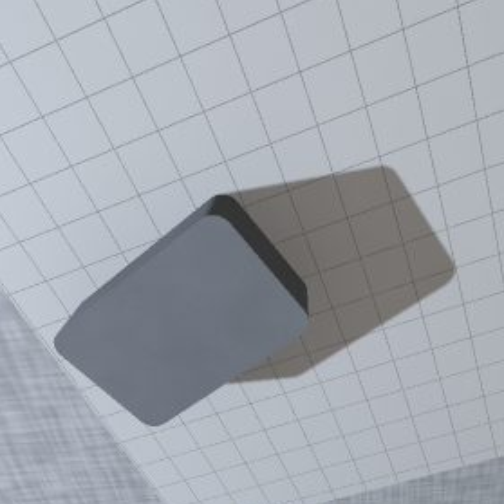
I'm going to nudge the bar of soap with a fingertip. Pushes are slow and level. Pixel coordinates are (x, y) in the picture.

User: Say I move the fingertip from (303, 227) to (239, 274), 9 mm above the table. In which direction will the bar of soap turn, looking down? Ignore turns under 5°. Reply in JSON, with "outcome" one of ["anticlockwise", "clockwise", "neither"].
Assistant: {"outcome": "neither"}
